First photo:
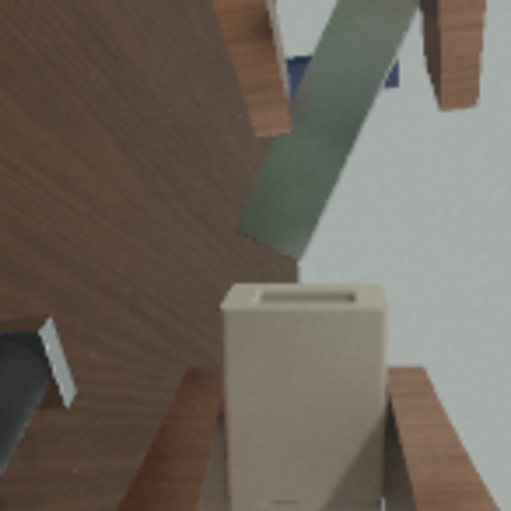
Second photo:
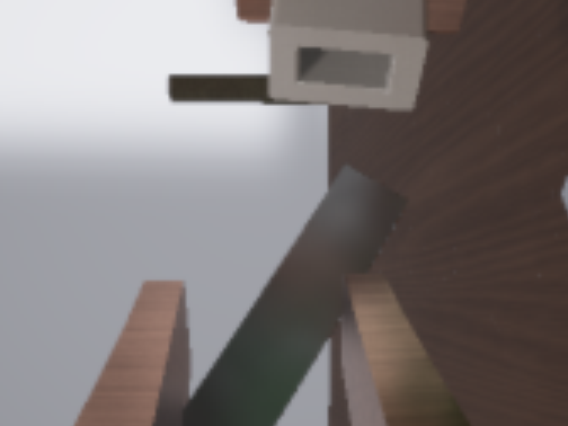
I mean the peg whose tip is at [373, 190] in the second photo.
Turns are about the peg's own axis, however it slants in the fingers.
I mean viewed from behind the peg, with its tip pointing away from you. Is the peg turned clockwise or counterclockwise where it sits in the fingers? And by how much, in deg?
7° clockwise
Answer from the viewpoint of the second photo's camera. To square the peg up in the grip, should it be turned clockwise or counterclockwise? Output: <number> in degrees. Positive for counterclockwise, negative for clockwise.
7
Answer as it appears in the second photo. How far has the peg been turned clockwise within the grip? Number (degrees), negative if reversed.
7
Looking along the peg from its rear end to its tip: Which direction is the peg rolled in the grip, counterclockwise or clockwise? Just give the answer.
clockwise
